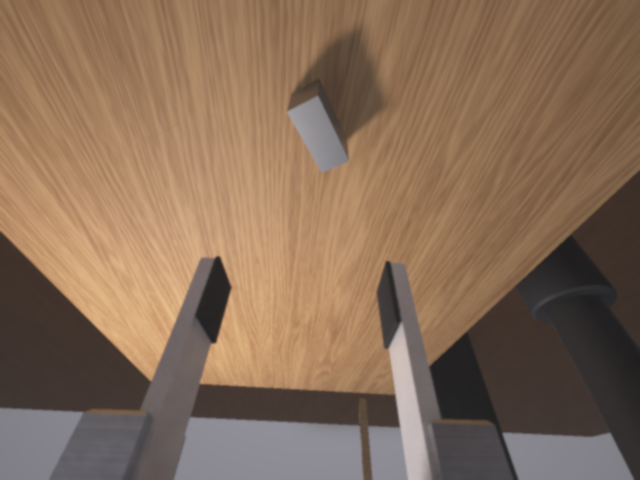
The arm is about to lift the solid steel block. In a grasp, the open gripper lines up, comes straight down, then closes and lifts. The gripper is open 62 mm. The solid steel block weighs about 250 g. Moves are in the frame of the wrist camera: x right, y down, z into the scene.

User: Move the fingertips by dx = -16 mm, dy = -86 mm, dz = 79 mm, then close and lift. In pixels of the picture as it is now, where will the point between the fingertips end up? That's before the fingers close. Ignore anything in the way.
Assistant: (286, 134)

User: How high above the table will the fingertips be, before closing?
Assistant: 23 mm

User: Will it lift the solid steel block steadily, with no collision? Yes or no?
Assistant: No

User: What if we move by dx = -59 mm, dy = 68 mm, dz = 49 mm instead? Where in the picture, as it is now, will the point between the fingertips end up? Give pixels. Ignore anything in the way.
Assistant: (205, 381)

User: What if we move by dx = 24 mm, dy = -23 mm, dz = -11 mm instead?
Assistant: (368, 215)
